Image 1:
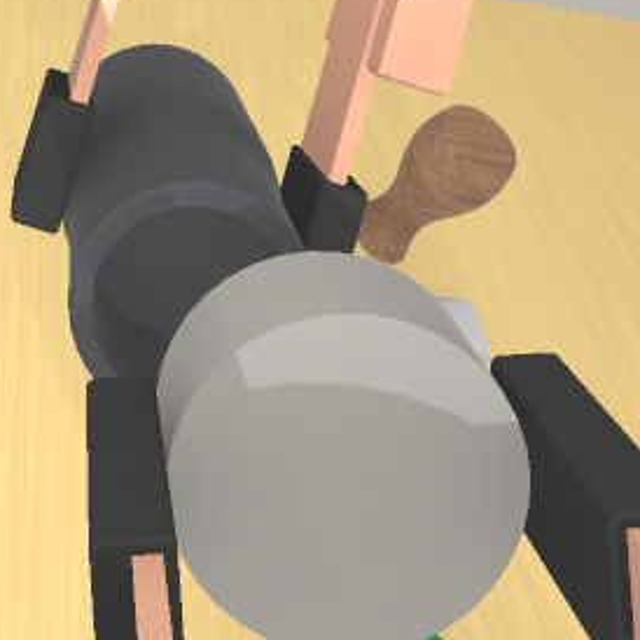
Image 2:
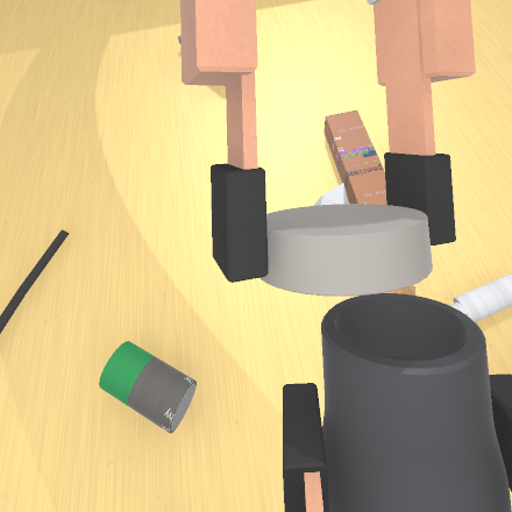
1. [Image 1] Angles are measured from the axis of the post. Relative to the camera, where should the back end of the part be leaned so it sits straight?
Toward the camera

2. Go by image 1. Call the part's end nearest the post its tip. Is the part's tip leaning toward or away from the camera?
It's leaning toward the camera.

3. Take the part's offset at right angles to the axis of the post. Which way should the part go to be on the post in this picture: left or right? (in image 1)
left

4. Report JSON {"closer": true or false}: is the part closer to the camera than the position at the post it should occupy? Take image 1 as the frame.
{"closer": false}

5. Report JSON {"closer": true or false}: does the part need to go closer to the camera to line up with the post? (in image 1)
{"closer": true}

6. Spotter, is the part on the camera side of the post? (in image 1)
No
